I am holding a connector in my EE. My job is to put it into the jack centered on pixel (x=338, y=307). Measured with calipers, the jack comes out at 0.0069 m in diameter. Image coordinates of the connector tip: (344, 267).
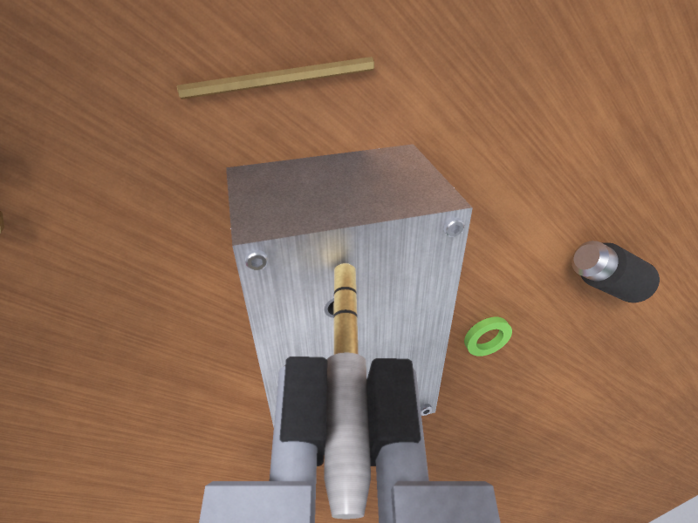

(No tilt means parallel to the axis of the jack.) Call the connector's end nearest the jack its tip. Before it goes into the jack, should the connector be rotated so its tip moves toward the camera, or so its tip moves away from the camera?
It should be rotated so its tip moves away from the camera.

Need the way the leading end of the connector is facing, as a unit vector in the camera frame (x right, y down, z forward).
[-0.02, -0.78, 0.62]

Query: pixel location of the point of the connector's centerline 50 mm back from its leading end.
(347, 444)

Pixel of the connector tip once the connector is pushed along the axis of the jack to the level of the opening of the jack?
(344, 266)

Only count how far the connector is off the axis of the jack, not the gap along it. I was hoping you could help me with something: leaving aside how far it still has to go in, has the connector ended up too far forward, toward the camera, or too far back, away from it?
forward

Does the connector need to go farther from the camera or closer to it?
Farther from the camera, by 15.5 mm.

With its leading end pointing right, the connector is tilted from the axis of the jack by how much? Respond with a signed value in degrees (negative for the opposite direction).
16

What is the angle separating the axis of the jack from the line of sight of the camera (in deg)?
45 deg

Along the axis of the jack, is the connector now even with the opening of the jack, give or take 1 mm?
Yes
